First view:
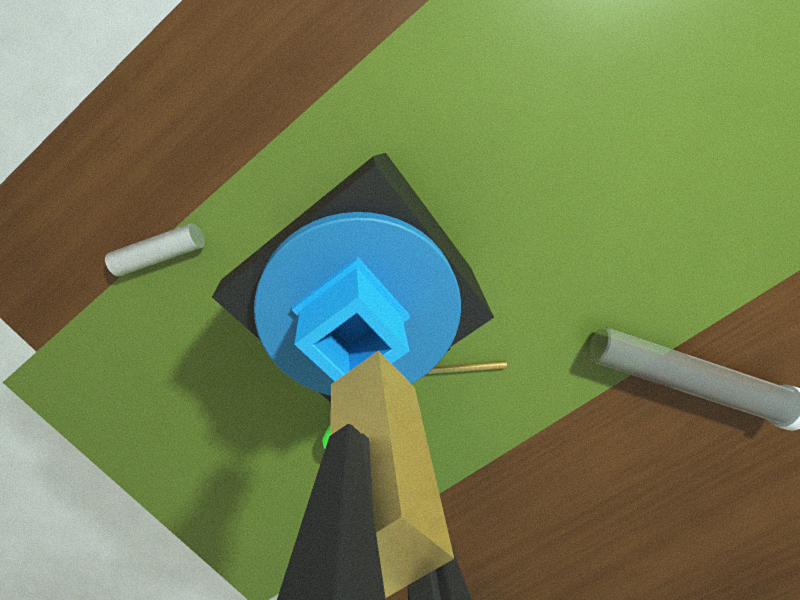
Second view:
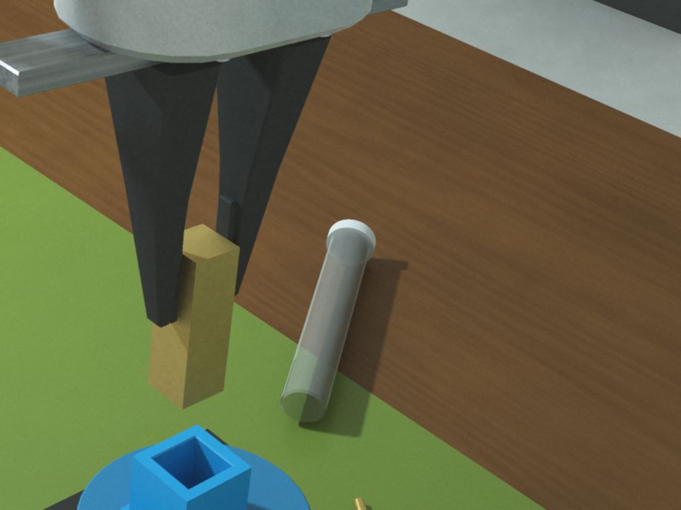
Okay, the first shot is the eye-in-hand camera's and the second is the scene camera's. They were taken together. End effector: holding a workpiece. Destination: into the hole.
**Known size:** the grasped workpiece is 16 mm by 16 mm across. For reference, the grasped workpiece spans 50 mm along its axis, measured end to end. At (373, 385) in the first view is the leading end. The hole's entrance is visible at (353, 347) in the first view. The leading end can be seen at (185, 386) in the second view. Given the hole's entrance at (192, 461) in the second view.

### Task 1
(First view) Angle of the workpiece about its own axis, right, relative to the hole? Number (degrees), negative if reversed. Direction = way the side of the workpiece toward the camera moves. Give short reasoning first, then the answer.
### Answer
Across its leading end, its midline runs from (350, 401) to (397, 369)
Matched to the hole, that would run from (350, 401) to (397, 369)
So it's rolled about 0°
=> 0
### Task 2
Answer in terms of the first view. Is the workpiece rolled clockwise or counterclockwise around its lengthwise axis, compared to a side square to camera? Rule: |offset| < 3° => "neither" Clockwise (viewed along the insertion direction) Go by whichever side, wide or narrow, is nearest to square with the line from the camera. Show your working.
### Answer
Across its leading end, its midline runs from (350, 401) to (397, 369)
Square to the camera, that would run from (343, 389) to (402, 382)
So it's rolled about 34° counterclockwise
=> counterclockwise
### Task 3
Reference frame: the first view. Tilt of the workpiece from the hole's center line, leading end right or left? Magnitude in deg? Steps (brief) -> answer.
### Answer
Leading end at (373, 385)
30 mm back along its center line: (383, 472)
If it were straight, that would be at (381, 472)
The difference has a component of 2.0 px right
At about 4.67 px/mm, that's 2.0 / 4.67 = 0.4 mm
Its rear end leans asin(0.4 / 30) = 1° that way, so its leading end points left
=> 1° left
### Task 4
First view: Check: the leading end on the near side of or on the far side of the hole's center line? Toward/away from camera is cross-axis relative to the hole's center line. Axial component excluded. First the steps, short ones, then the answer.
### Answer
The first view: leading end at (373, 385), hole at (353, 347)
The second view: leading end at (185, 386), hole at (192, 461)
Let g be the gap along the axis, d the offset away from the first view's camera, and s the offset to the right in the first view
s ≈ 5.3 mm
In the first view it looks 10.4 mm out along the axis: 0.55 g + 0.84 d - 0.03 s = 10.4
In the second view it looks 21.8 mm out along the axis: 0.76 g + 0.08 d + 0.64 s = 21.8
Solving: g = 24.6 mm, d = -3.5 mm
=> near side
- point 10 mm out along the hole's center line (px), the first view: (353, 366)
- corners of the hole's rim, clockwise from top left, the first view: (313, 345), (356, 313), (391, 349), (349, 379)
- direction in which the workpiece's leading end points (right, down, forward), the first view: [-0.12, -0.47, 0.88]
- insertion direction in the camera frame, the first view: [-0.10, -0.46, 0.88]
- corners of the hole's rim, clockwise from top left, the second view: (152, 457), (195, 436), (232, 465), (188, 488)
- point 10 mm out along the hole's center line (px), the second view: (194, 436)
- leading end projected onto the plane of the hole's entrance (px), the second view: (180, 450)
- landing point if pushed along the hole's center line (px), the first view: (369, 337)
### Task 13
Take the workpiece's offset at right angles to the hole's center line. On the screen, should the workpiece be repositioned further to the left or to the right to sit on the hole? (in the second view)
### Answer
It should be repositioned further to the right.
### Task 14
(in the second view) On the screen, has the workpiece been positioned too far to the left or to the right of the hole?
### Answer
It has been positioned too far to the left.
